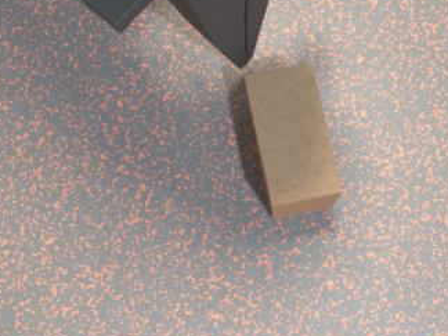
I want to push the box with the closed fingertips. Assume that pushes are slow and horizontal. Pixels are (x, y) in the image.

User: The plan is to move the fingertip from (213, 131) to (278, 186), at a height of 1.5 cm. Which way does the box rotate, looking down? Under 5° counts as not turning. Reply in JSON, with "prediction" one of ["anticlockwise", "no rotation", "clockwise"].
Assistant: {"prediction": "anticlockwise"}
